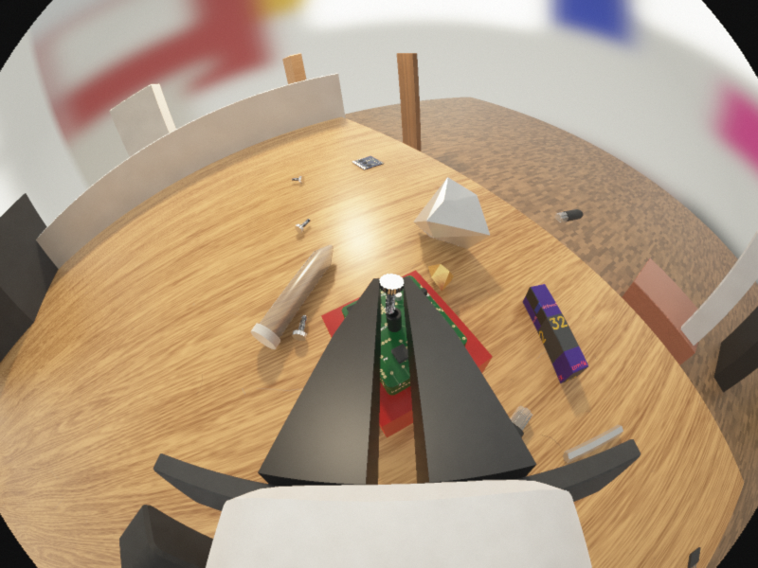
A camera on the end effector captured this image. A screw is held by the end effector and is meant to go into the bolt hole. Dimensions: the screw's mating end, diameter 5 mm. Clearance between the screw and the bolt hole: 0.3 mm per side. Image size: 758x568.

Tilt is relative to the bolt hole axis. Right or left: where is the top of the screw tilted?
right

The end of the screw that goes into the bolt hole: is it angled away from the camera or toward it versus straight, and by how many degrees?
Toward the camera, 10°

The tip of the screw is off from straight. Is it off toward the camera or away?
toward

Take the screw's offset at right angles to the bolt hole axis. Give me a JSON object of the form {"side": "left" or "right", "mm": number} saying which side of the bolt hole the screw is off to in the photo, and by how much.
{"side": "left", "mm": 2}

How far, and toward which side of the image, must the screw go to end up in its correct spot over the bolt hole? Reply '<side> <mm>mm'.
right 2mm

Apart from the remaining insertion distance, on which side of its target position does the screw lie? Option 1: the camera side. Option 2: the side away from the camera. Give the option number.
2
